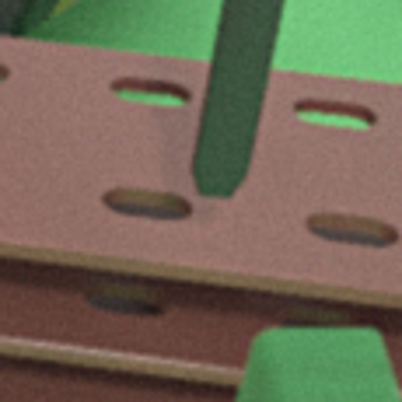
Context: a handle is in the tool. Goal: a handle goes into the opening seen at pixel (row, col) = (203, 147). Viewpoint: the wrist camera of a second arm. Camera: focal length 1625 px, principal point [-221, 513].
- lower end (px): [214, 194]
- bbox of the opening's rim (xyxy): [102, 187, 193, 221]
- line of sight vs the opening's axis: 59.8°
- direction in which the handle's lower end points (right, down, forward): [0.01, 0.73, 0.68]
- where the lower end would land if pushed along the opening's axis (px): [198, 260]
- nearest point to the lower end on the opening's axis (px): [161, 139]

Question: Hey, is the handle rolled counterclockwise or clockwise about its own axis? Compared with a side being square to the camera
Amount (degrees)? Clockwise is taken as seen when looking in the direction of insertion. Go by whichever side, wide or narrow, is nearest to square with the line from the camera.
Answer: Unclear from this view: somewhere between 1.0° clockwise and 28.0° counterclockwise. I'd look again from closer, or from another side.

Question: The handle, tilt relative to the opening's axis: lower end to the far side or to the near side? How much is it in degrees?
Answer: far side, 1.1°

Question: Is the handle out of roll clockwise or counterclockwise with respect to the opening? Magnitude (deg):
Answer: Can't tell exactly from this view: somewhere between 14.0° clockwise and 15.0° counterclockwise. A closer look or another angle would help.

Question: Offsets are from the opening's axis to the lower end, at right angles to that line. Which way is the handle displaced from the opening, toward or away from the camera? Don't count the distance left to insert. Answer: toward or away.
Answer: toward

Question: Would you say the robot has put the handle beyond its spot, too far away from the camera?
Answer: No
